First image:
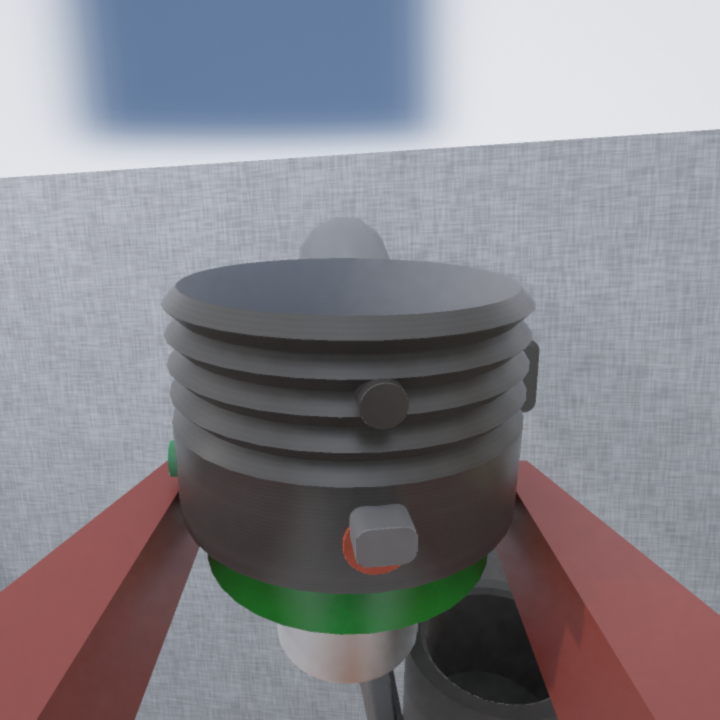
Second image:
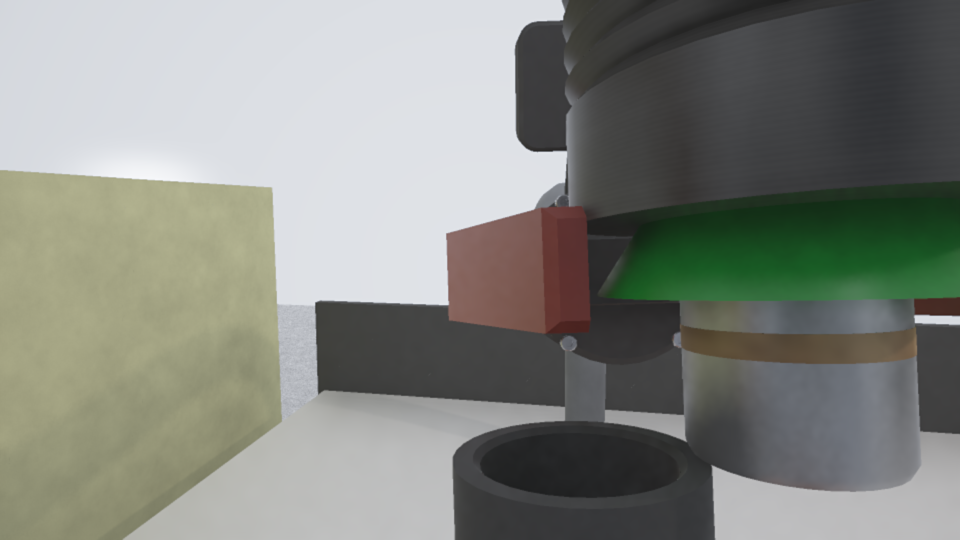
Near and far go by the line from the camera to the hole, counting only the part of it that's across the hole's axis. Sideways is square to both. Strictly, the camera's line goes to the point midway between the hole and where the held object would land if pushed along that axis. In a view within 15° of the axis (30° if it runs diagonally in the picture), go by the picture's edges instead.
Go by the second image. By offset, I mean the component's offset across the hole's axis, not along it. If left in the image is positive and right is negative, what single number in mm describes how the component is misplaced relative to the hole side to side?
-28 mm
